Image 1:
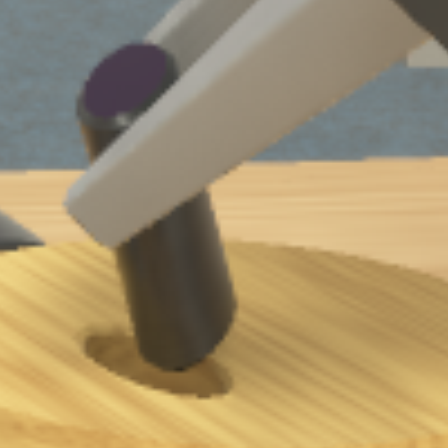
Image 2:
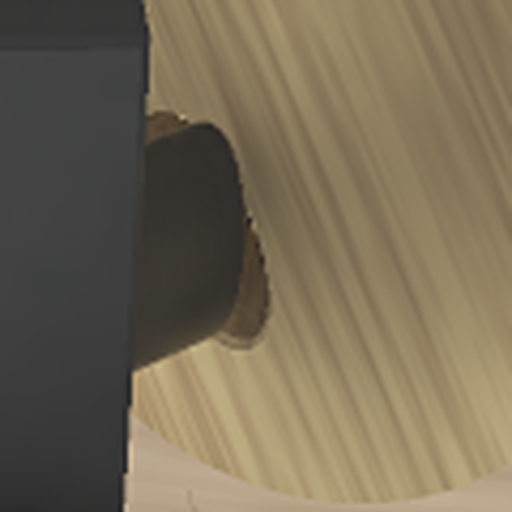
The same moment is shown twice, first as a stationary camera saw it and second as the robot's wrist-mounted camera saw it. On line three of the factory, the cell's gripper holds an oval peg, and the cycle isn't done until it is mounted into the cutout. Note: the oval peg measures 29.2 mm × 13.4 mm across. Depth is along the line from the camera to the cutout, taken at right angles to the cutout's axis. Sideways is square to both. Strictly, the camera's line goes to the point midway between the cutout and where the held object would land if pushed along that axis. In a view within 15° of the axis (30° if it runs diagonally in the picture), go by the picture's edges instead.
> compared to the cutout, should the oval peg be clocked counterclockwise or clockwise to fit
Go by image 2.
counterclockwise
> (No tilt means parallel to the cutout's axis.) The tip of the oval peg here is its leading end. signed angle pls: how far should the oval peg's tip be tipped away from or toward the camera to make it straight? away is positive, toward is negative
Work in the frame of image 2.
+16°
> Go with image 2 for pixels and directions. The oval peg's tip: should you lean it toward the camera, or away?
away
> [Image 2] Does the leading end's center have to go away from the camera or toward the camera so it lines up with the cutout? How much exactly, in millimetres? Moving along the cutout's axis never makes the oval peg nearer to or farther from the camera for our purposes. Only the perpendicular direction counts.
away, 5.2 mm
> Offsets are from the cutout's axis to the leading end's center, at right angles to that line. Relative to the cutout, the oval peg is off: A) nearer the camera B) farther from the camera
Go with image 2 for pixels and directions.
A
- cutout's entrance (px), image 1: [153, 359]
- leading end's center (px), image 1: [188, 329]
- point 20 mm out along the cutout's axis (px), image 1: [159, 218]
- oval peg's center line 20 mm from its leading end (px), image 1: [154, 195]
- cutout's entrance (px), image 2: [197, 229]
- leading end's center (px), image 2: [212, 230]
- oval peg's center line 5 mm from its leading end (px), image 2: [177, 245]
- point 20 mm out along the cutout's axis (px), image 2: [88, 289]
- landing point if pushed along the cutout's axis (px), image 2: [231, 219]
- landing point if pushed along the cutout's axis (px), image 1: [187, 355]
